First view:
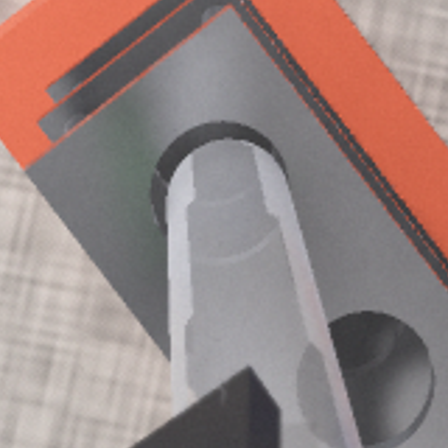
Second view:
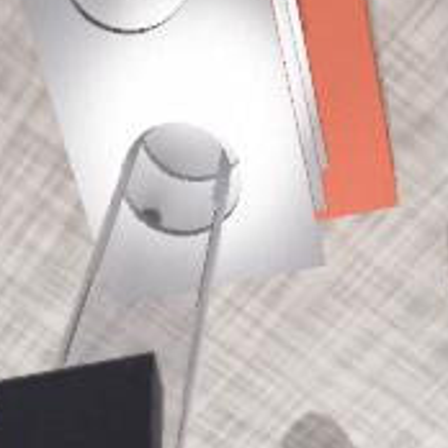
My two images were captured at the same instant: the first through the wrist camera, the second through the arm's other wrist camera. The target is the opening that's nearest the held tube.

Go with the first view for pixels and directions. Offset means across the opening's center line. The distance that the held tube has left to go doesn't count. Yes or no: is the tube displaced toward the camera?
No
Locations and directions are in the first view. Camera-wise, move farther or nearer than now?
Nearer
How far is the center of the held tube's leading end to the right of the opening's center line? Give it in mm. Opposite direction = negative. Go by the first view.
+1.0
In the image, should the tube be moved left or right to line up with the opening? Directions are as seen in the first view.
Left
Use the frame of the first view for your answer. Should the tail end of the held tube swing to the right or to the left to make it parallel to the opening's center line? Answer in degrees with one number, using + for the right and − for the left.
0
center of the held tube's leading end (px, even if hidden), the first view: [227, 199]
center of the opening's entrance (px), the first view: [220, 192]
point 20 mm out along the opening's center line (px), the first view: [227, 237]
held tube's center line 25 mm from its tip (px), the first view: [236, 257]
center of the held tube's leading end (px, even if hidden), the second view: [177, 172]
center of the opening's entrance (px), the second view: [181, 179]
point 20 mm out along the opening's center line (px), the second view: [169, 223]
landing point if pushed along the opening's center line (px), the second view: [177, 172]
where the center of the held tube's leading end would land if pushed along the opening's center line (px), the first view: [227, 199]
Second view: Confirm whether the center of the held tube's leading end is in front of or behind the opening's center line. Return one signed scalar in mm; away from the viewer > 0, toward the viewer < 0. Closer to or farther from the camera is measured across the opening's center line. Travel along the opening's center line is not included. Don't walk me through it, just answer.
-1.3
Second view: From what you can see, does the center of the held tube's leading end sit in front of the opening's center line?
yes
